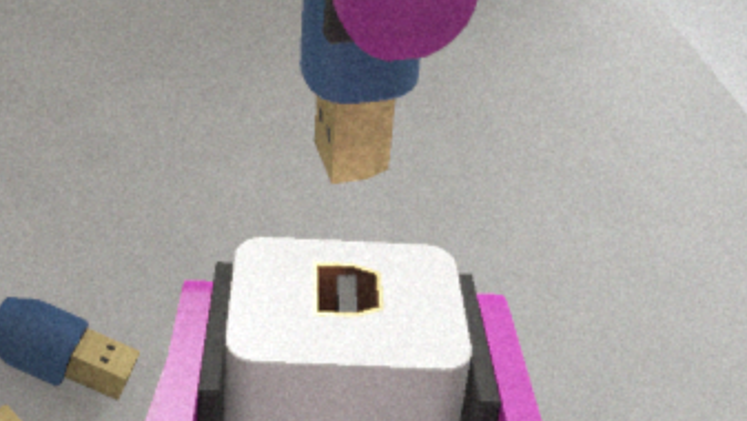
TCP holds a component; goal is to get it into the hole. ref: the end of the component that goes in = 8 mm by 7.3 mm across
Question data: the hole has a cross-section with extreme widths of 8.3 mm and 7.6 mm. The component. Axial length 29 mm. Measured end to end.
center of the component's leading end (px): [352, 159]
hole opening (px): [347, 289]
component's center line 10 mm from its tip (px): [357, 90]
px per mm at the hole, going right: 8.1
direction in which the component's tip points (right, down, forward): [-0.05, 0.89, 0.45]
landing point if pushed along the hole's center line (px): [341, 273]
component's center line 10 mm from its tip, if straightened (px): [359, 87]
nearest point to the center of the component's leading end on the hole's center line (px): [359, 173]

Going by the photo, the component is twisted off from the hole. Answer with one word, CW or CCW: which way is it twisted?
CCW

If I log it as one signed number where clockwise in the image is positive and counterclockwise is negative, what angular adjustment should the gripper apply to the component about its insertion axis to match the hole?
15°

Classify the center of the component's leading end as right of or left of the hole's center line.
left

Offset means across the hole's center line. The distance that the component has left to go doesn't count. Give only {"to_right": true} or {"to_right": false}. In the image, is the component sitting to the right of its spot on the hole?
{"to_right": false}

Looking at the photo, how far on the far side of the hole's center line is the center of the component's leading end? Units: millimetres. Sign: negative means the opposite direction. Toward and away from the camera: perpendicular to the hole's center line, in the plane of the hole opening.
2.6

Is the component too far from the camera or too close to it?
Too far from the camera, by 2.6 mm.

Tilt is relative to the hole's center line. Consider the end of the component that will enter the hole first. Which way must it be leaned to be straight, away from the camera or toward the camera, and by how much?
Toward the camera, 3°
